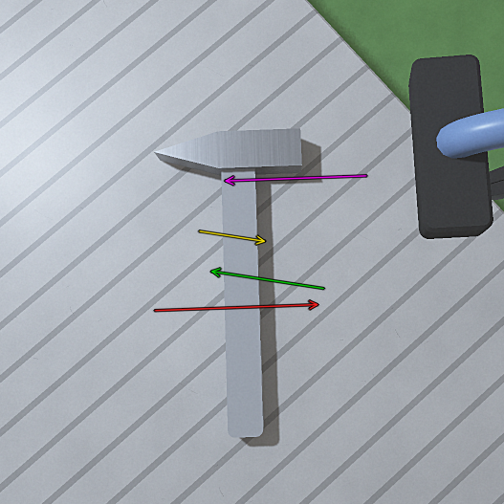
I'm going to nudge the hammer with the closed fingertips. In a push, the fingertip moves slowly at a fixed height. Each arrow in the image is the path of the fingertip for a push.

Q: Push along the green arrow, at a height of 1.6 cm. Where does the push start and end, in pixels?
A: From (323, 288) to (211, 271)

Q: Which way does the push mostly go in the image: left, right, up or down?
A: left

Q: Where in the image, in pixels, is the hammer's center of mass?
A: (243, 168)

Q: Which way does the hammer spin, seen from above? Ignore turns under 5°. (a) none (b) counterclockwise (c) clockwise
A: c
